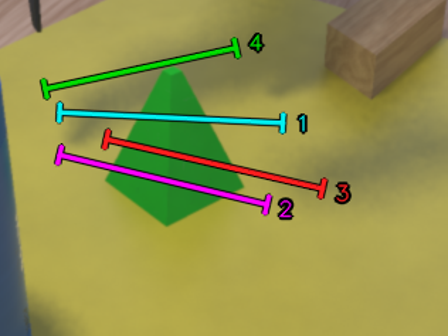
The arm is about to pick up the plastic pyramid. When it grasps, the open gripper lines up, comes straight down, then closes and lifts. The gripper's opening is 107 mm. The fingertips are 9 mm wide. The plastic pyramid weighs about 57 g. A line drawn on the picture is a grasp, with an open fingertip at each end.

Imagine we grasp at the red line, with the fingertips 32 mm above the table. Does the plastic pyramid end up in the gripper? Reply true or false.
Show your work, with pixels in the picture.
Open fingertips: (106, 139) and (322, 188)
Way in: clear.
The fingers overlap it by 9 mm from their tips.
They only catch its edge, so the first finger pushes it aside.
Answer: false
